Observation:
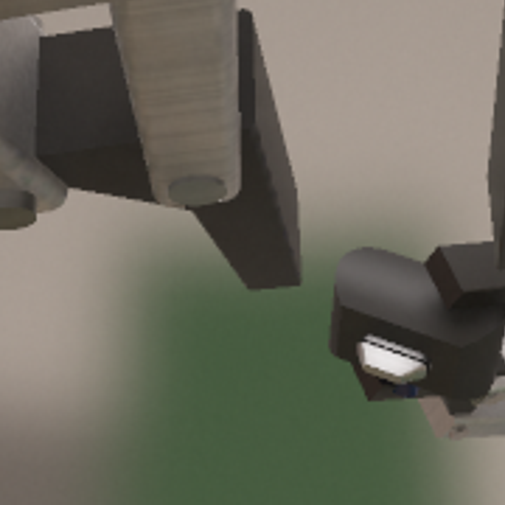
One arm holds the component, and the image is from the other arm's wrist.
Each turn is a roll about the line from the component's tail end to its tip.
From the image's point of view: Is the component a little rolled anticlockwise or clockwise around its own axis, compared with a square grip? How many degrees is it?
24° anticlockwise
